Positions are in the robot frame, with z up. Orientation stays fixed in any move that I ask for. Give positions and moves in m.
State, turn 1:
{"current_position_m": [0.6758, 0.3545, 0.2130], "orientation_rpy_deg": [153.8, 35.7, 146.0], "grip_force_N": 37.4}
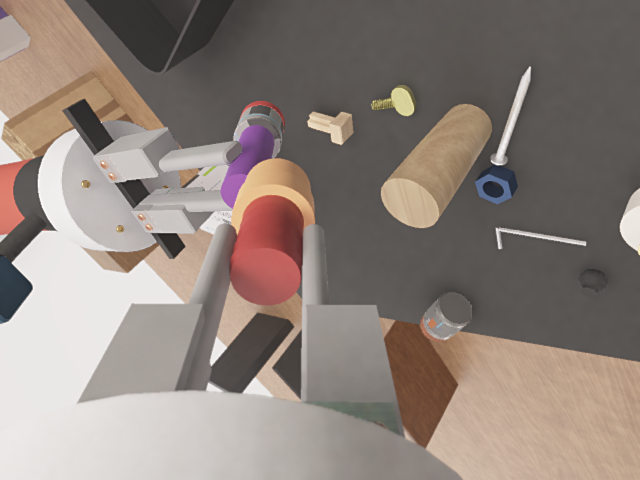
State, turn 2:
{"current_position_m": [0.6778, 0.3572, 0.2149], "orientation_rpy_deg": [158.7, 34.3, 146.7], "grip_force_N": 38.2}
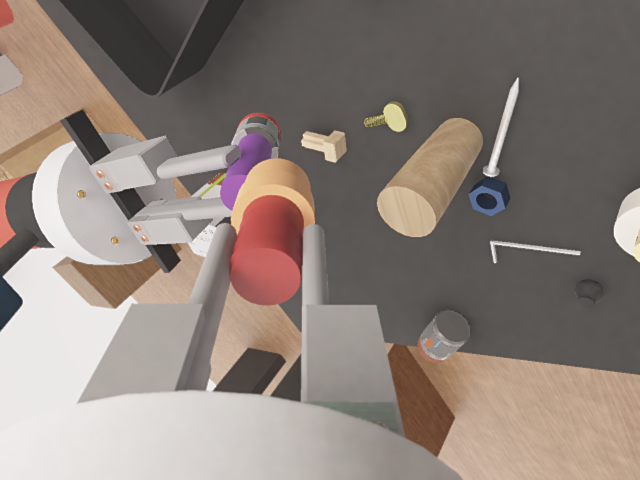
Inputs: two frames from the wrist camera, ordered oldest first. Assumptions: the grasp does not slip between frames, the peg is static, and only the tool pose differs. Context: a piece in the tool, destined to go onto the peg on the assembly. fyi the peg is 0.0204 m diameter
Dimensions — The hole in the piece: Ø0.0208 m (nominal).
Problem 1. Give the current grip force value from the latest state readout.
38.2 N
